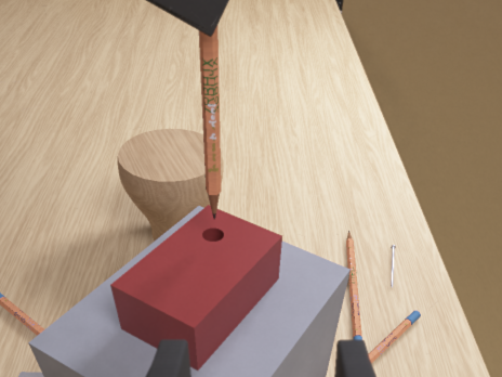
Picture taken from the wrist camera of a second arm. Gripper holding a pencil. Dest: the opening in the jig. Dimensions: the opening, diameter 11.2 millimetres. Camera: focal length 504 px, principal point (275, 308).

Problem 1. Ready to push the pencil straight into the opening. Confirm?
Yes. It's lined up and straight, so push it straight in.
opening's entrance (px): (213, 234)
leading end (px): (214, 219)
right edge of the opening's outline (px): (224, 234)
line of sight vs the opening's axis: 51.5°
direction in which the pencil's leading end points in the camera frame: [-0.06, 0.68, 0.73]
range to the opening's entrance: 26.3 cm
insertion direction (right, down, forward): [-0.06, 0.68, 0.73]
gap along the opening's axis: 11 mm
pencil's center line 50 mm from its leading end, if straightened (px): (211, 123)
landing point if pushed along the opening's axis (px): (215, 236)
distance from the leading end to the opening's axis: 2 mm
